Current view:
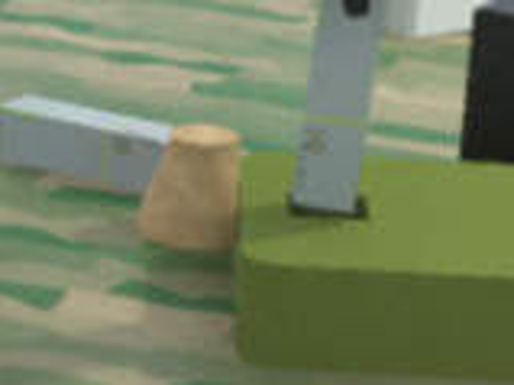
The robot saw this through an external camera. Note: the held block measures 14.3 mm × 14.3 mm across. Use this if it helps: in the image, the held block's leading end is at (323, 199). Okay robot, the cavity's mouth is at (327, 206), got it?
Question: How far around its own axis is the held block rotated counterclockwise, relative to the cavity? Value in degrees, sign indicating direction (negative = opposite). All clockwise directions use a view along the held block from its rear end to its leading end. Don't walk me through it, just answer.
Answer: -5
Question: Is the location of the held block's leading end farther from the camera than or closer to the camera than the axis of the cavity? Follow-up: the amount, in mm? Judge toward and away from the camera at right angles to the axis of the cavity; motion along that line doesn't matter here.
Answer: Hard to tell from this view: probably between 12 mm closer and 1 mm closer. A closer look or another angle would help.
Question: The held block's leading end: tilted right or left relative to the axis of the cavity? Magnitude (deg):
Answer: 4° left
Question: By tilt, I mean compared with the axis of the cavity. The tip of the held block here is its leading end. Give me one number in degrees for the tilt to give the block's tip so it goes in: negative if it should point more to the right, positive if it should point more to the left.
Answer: -4°
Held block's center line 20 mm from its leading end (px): (336, 115)
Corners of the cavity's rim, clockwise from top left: (287, 192), (365, 196), (369, 220), (288, 216)
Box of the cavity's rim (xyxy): [287, 192, 369, 220]
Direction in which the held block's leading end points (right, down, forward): [-0.14, 0.82, 0.55]
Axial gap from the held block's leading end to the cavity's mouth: 3 mm
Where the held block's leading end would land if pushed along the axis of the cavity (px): (322, 213)
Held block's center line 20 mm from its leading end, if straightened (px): (329, 112)
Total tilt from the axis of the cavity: 6°
